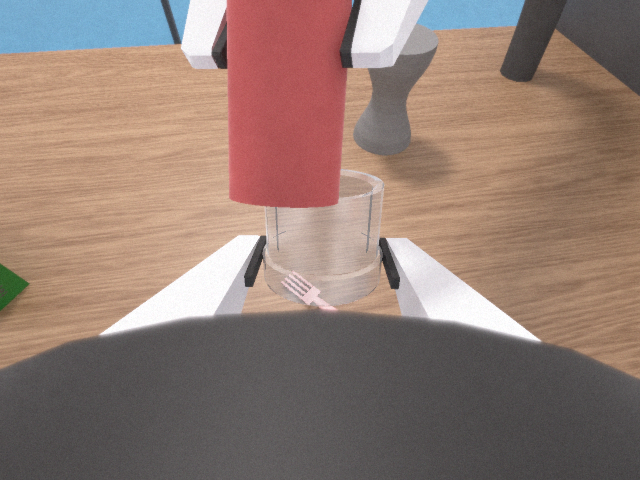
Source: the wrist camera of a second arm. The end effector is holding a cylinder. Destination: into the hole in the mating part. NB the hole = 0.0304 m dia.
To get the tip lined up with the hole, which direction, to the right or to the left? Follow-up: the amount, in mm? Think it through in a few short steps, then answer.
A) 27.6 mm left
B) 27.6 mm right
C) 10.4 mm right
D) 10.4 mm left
Tip at (284, 198), hole at (323, 181)
Gap along the axis ≈ 2.4 mm
Pushed straight in, it lands at (285, 208)
Its miss has a component of 38.1 px to the left
Scale that way ≈ 3.66 px/mm
Offset = 38.1 / 3.66 = 10.4 mm
Answer: C

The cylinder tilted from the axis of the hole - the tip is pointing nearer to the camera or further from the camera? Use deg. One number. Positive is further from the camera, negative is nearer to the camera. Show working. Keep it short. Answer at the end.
If it were straight, the cylinder would be seen about 72° from end-on
It's seen about 82° from end-on
Its back end leans 82 - 72 = 10° further from the camera, so its tip points nearer to the camera
Answer: -10

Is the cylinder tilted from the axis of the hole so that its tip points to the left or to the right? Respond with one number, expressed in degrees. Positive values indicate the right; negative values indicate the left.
-3

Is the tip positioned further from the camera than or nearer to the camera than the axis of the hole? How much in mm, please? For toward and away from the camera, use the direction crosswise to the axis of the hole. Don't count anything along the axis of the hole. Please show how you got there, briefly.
Tip at (284, 198), hole at (323, 181)
Gap along the axis ≈ 2.4 mm
Pushed straight in, it lands at (285, 208)
Its miss has a component of 26.8 px nearer to the camera
Scale that way ≈ 1.08 px/mm
Offset = 26.8 / 1.08 = 24.8 mm
Answer: Nearer, 24.8 mm
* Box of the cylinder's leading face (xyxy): [229, 192, 338, 207]
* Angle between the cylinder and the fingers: 38°
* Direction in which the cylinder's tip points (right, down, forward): [-0.06, 0.97, 0.25]
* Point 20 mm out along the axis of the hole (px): (324, 112)
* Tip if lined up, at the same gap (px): (323, 173)
